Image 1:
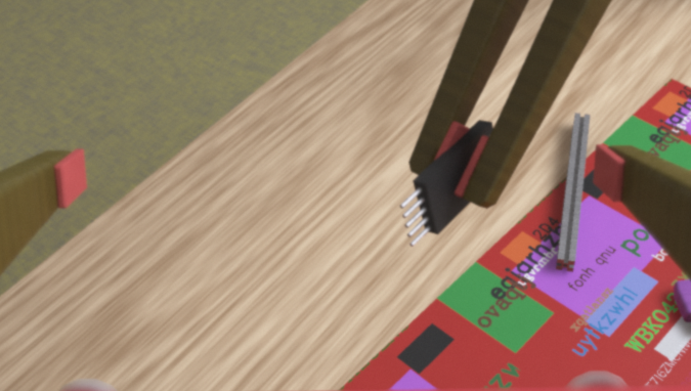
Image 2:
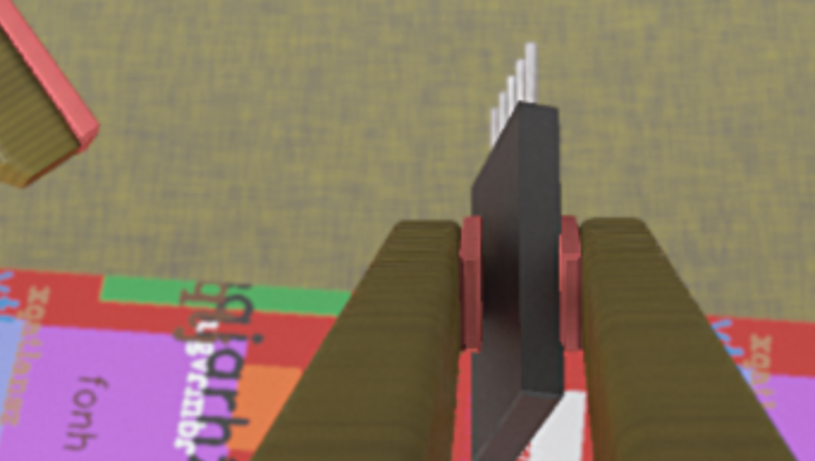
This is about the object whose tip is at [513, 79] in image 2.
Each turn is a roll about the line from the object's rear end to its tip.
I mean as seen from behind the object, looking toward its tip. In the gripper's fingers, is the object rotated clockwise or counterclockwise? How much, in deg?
Clockwise, 18°
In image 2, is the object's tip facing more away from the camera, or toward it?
Away
